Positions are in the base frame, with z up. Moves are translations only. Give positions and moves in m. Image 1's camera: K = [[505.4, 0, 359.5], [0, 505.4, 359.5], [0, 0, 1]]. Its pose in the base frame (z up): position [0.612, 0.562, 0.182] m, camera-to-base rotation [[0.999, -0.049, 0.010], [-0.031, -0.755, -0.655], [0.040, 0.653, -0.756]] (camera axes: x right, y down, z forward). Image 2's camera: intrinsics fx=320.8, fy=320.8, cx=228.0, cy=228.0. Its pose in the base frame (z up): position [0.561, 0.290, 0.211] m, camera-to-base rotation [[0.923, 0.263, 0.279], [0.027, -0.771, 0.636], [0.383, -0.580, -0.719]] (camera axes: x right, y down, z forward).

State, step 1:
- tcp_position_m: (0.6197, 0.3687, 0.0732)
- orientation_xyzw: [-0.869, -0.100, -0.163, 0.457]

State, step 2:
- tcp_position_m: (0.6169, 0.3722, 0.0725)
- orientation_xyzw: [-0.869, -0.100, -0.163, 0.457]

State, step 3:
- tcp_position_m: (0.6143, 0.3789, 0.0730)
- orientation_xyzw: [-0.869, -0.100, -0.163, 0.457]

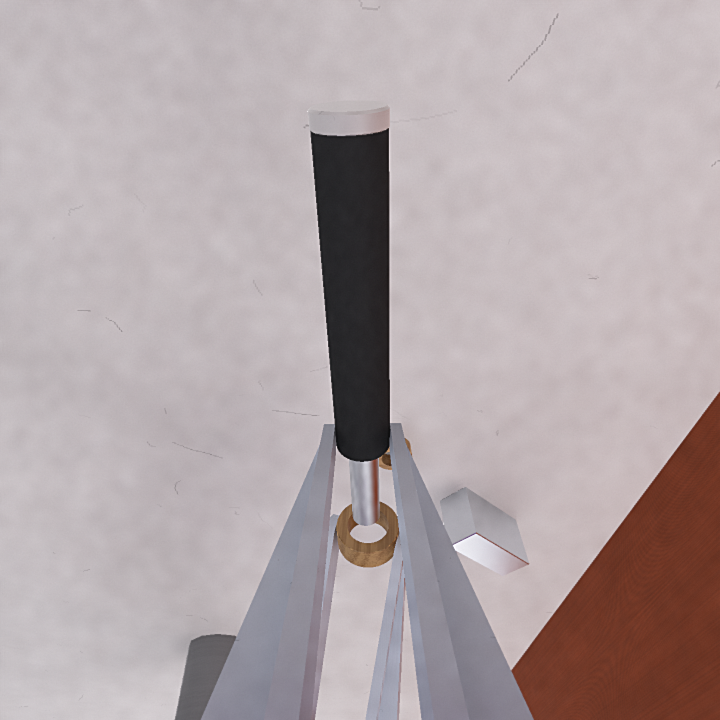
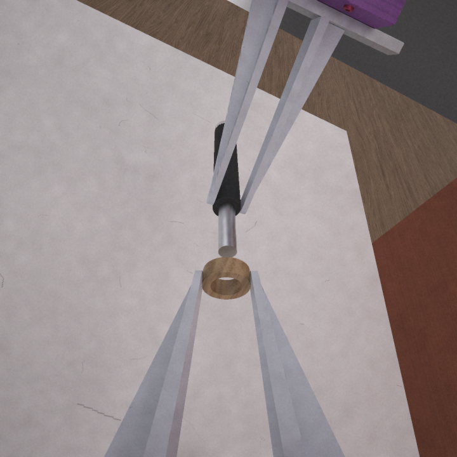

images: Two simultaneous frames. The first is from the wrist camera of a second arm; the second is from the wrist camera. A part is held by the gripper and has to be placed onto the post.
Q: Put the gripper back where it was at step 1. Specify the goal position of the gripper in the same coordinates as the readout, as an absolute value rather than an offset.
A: (0.6197, 0.3687, 0.0732)
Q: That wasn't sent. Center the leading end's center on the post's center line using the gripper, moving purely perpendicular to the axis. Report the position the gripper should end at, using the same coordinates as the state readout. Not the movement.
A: (0.6137, 0.3793, 0.0765)
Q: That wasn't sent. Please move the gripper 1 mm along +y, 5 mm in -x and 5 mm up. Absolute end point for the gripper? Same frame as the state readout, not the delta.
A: (0.6093, 0.3799, 0.0780)
